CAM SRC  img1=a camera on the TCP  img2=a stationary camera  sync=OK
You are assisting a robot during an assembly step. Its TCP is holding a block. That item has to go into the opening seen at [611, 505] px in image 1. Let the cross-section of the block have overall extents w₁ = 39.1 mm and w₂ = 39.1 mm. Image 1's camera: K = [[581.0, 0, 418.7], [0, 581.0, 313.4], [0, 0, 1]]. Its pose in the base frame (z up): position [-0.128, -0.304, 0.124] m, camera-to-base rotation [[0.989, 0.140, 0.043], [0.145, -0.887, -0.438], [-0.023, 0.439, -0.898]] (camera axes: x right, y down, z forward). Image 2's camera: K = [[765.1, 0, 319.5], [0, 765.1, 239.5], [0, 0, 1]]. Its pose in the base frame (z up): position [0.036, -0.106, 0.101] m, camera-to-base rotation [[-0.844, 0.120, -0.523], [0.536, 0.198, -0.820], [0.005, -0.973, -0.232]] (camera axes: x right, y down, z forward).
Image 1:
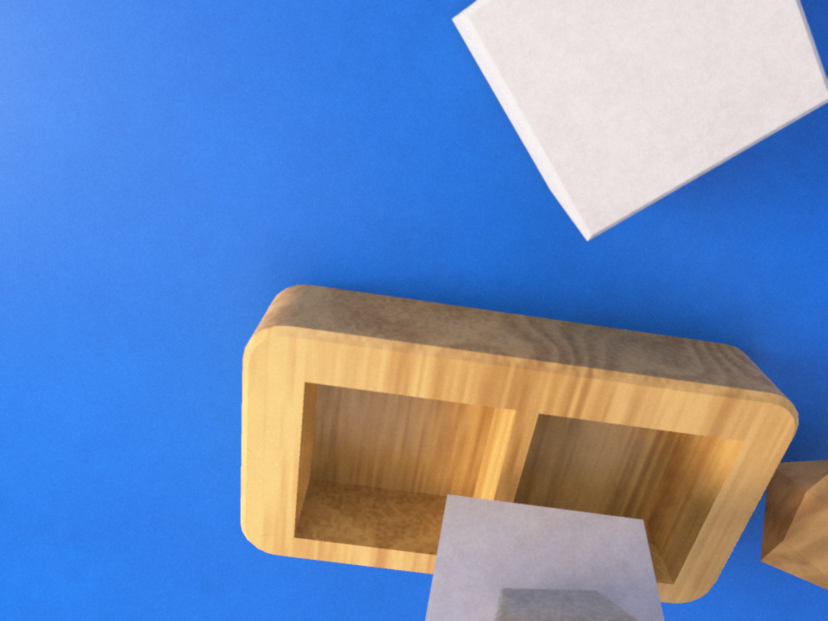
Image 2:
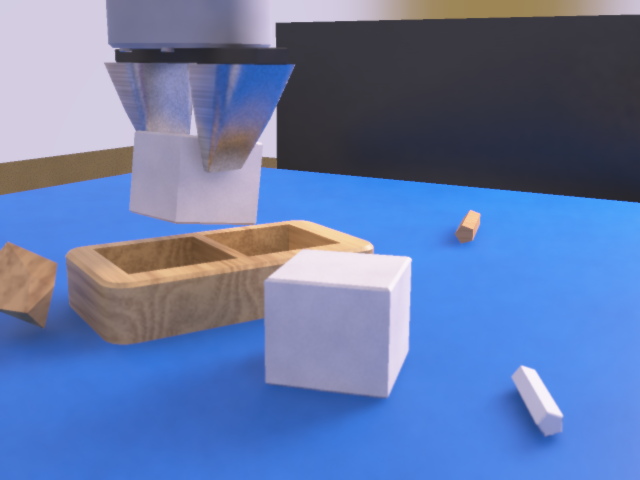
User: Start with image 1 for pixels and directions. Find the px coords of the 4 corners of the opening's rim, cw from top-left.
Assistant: [538, 413], [744, 441], [673, 584], [495, 562]
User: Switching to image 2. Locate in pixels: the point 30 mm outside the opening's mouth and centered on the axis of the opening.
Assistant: [160, 180]
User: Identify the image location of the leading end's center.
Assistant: [192, 218]
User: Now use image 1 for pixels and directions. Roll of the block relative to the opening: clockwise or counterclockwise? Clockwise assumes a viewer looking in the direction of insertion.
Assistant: Counterclockwise
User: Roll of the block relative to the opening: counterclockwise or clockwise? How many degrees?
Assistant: 8° counterclockwise
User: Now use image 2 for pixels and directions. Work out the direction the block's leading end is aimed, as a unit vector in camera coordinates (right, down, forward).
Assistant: [-0.10, 0.99, 0.11]
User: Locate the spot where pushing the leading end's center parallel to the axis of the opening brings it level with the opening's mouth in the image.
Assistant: [193, 242]
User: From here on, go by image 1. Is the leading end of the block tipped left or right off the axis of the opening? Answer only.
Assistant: Right
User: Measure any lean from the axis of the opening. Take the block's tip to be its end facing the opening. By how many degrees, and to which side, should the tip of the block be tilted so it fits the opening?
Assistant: 9° to the left
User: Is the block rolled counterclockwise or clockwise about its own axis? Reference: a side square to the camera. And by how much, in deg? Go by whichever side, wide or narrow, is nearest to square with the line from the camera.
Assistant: 5° clockwise
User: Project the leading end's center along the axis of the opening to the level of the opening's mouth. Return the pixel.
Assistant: [526, 530]
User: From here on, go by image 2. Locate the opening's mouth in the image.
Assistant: [163, 253]
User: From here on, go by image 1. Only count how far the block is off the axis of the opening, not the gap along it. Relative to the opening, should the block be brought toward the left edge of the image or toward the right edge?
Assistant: It should be brought toward the right edge.
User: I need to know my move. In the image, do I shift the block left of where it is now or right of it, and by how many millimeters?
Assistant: Right of it, 20 mm
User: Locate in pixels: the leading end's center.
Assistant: [533, 568]
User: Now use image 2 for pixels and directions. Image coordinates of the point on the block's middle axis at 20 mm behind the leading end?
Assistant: [195, 172]
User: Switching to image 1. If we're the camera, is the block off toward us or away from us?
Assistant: away from us
